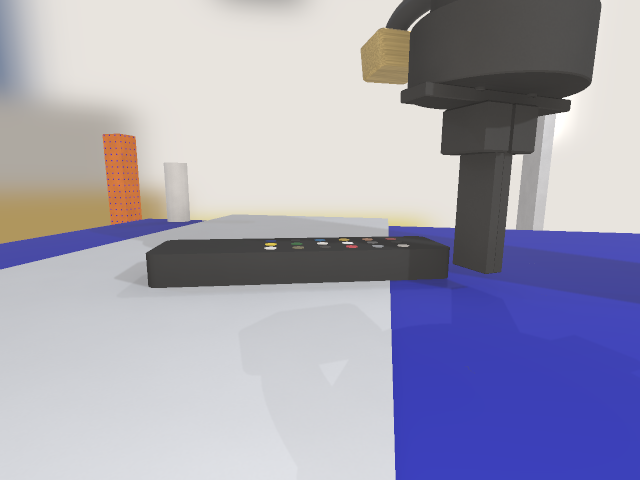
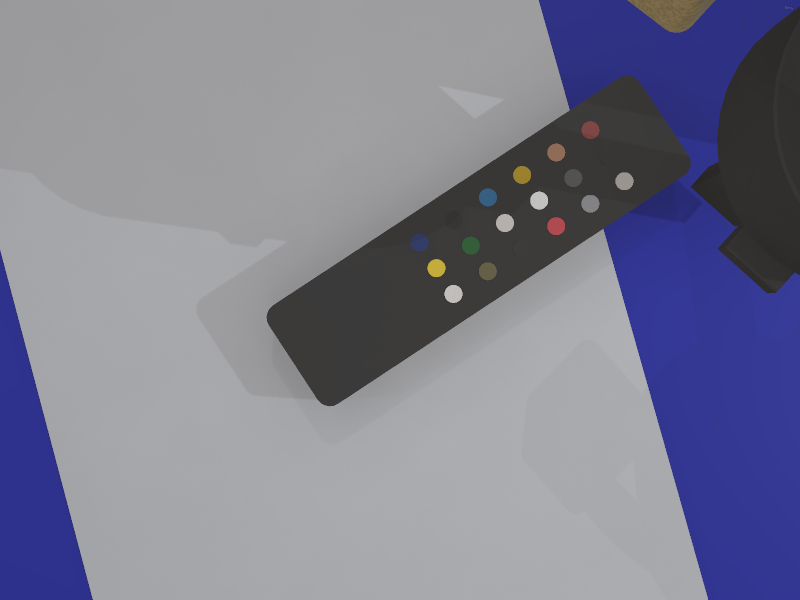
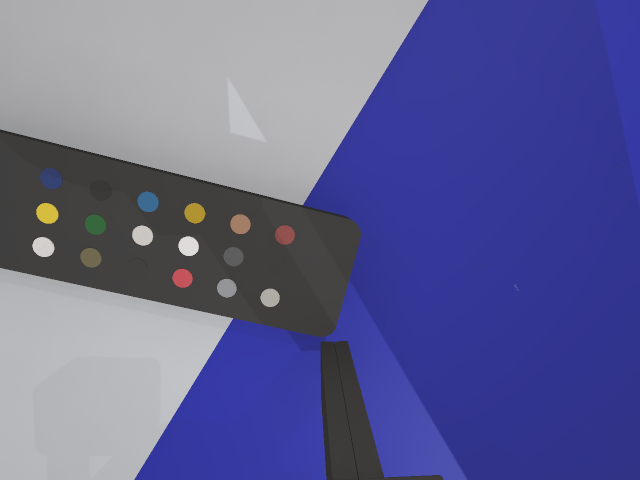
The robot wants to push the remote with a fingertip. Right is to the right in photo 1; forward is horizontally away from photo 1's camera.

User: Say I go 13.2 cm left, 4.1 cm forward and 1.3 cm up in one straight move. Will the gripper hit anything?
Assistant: Yes
